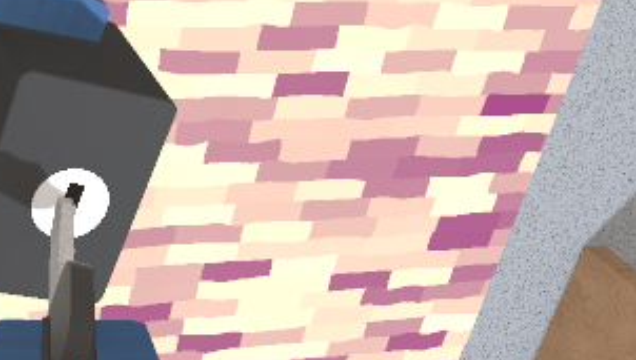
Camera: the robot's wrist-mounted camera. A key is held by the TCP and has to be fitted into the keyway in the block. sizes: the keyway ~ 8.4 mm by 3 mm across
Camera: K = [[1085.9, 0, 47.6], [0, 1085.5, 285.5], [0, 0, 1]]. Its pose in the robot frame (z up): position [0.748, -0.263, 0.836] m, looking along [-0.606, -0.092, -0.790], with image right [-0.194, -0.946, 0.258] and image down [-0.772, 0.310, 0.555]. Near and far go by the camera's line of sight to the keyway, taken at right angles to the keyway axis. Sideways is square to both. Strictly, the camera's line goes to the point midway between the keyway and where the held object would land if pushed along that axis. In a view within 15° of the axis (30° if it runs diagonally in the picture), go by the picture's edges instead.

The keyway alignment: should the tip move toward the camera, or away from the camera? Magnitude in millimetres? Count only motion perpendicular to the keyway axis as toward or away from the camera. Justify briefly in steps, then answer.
Tip at (63, 203), keyway at (70, 204)
Gap along the axis ≈ 0.9 mm
Pushed straight in, it lands at (62, 200)
Its miss has a component of 6.6 px toward the camera
Scale that way ≈ 4.85 px/mm
Offset = 6.6 / 4.85 = 1.4 mm
Final answer: away, 1.4 mm
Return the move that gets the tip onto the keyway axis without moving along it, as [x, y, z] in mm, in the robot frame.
[-1.2, -1.1, 0.1]
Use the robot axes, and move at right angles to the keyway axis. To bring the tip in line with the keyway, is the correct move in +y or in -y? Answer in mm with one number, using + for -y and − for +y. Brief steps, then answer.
Move right ≈ 0.9 mm, along [0.18, -0.98, 0.04]
Move away from the camera ≈ 1.4 mm, along [-0.98, -0.18, 0.02]
y: 0.9 × -0.98 + 1.4 × -0.18 = -1.1 mm
Final answer: 1.1
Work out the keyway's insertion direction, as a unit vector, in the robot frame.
[-0.01, -0.04, -1.00]
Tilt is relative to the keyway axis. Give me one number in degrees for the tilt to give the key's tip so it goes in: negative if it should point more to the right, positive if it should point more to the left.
+13°
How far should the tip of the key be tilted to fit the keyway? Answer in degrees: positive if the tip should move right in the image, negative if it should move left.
-13°
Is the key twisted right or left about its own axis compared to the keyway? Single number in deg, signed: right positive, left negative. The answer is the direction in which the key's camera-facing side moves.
-3
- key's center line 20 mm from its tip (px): (63, 269)
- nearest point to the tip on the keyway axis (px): (71, 206)
